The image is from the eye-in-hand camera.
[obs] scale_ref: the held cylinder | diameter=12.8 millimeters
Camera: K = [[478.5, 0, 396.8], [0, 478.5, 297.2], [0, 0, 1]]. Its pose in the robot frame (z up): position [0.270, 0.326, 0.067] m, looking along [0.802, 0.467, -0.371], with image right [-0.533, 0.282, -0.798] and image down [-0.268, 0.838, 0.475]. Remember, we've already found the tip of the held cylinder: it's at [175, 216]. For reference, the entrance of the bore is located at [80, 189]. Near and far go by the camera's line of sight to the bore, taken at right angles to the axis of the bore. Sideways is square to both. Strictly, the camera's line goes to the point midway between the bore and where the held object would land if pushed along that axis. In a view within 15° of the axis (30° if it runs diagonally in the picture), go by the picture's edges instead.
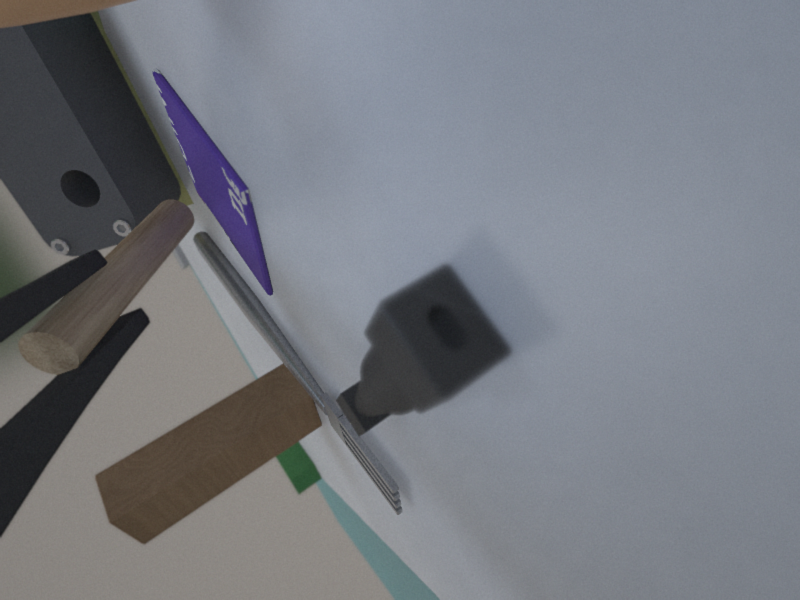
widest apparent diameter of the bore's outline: 44 px
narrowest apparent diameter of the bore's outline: 32 px
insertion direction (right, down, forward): [0.00, -0.49, 0.87]
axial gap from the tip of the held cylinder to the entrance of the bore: 1 mm
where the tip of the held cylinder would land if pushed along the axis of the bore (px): [177, 215]
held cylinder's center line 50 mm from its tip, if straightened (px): [98, 281]
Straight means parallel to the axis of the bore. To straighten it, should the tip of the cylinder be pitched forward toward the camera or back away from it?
The tip should be pitched back away from the camera.
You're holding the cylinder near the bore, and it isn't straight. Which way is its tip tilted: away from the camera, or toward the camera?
toward
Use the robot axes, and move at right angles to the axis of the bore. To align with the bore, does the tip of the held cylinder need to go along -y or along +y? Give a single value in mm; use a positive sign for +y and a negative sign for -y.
-18
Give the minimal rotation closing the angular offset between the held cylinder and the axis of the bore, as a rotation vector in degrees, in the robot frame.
[3, -2, 4]
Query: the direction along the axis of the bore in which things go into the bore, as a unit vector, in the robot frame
[0.83, 0.00, -0.56]
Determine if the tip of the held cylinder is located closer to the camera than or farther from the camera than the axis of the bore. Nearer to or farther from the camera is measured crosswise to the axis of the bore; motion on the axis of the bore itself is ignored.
closer
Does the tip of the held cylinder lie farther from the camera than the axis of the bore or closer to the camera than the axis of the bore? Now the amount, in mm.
closer, 23 mm
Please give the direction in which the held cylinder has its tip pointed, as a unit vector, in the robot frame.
[0.81, -0.08, -0.58]
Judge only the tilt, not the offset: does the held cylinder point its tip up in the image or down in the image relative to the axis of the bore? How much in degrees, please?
up, 4 degrees
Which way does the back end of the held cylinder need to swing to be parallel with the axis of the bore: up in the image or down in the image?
up
